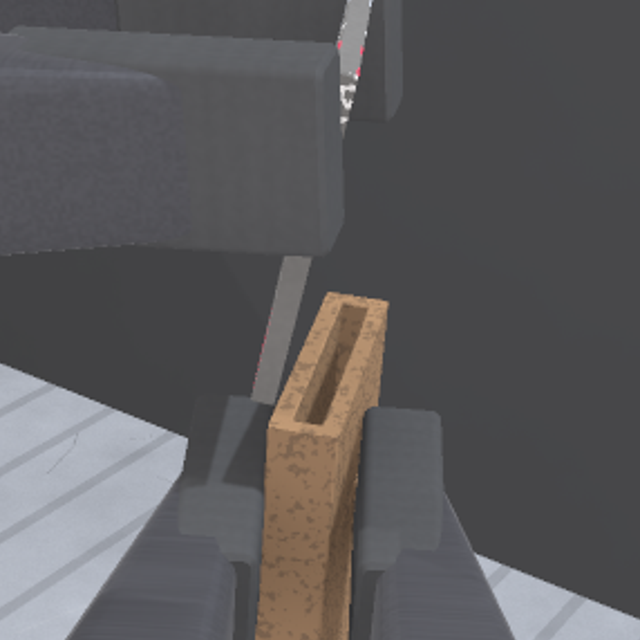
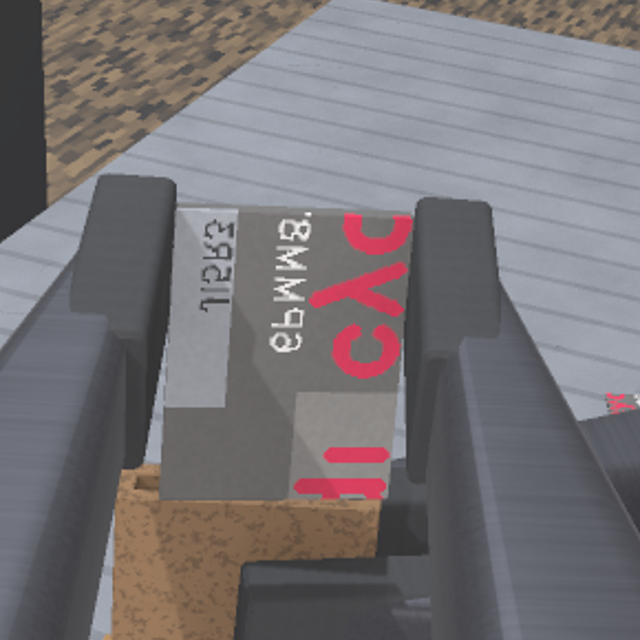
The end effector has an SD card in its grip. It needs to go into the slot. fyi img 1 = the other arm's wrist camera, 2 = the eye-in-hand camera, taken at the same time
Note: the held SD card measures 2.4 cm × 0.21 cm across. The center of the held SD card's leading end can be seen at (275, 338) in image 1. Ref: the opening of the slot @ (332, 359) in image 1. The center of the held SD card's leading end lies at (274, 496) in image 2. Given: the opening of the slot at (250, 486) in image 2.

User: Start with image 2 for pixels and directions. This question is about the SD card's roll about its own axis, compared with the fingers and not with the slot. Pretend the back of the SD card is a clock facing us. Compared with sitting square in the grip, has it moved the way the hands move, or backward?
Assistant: It has moved backward, 6.7°.
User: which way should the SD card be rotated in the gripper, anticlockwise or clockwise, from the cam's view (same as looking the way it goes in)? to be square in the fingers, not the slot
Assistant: clockwise
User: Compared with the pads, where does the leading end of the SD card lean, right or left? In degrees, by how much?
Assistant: 0.1° left
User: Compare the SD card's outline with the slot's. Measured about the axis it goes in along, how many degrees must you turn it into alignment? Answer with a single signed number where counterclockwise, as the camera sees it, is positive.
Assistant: -6.7 degrees
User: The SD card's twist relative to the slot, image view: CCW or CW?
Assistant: CCW
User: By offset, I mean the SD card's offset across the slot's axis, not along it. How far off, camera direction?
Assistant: 5.2 mm too close to the camera.
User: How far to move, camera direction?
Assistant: 5.2 mm away from the camera.
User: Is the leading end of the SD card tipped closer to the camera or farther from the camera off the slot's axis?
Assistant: Closer
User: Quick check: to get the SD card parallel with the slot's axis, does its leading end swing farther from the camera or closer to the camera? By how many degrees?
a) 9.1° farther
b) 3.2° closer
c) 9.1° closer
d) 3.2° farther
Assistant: a
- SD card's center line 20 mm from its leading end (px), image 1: (323, 150)
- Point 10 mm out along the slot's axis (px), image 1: (340, 266)
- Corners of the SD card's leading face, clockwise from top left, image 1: (278, 279), (298, 284), (273, 407), (250, 401)
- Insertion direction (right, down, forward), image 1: [-0.14, 0.86, 0.48]
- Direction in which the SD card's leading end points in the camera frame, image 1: [-0.29, 0.83, 0.48]
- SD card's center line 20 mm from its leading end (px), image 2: (288, 320)
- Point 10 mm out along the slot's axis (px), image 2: (256, 409)
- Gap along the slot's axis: 2.7 mm
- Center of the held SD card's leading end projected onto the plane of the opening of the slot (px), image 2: (272, 516)
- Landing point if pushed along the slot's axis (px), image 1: (274, 363)
